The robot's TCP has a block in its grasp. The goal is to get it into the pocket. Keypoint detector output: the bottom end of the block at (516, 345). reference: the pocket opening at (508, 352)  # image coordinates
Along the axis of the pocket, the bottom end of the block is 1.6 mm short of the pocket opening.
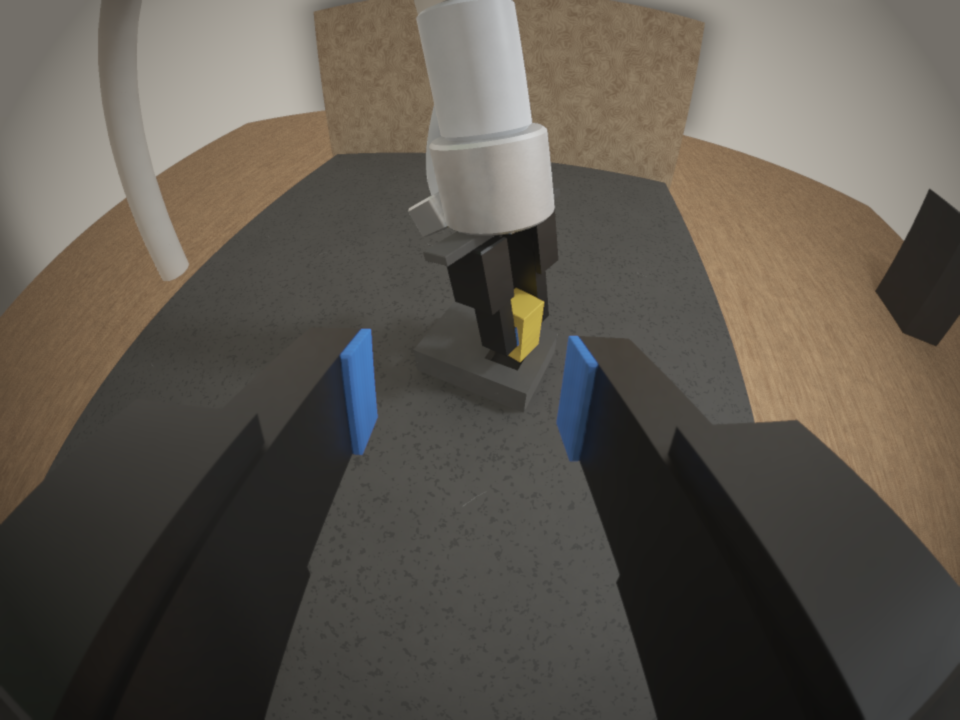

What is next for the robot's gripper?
Roll the block 13° anticlockwise, as seen from its back end. Shift the block 5.8 mm to the left and 6.4 mm toward the viewer. Then guide it straight in.
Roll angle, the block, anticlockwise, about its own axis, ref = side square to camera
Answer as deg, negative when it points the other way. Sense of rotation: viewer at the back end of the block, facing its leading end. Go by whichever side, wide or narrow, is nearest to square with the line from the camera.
-33
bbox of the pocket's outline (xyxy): [484, 335, 531, 370]
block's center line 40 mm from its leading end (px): (519, 306)
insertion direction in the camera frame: [-0.02, 0.67, 0.74]
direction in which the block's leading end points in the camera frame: [0.00, 0.65, 0.76]
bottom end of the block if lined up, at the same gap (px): (508, 351)
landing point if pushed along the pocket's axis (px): (516, 347)
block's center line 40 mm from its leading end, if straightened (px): (520, 305)
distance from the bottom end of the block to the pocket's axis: 8.6 mm
